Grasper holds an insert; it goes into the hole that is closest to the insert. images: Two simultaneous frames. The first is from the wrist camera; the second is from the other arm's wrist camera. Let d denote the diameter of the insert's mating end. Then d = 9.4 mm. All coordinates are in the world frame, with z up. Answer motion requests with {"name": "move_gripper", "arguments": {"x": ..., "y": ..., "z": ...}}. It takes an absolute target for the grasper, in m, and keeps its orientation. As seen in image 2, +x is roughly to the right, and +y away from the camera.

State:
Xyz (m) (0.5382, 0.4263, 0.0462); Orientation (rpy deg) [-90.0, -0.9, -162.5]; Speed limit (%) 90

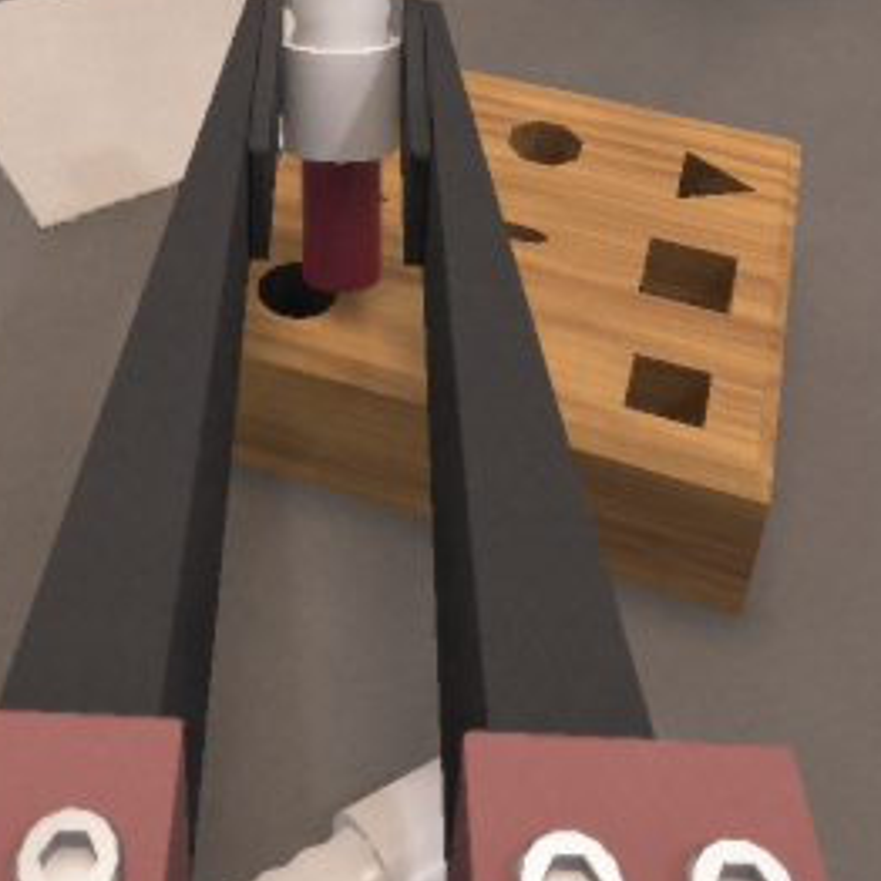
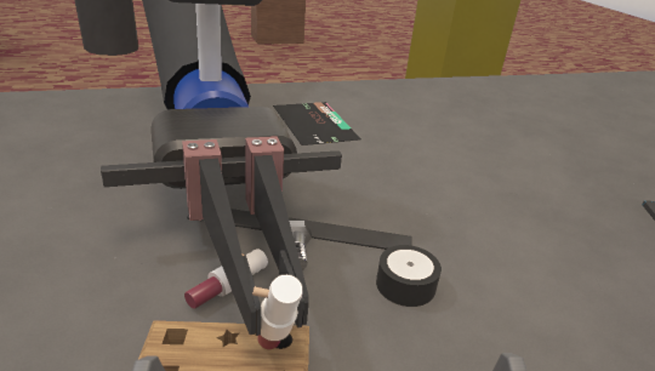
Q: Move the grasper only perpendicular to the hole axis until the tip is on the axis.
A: {"name": "move_gripper", "arguments": {"x": 0.5431, "y": 0.4279, "z": 0.0462}}
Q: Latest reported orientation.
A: [-90.0, -0.9, -162.5]
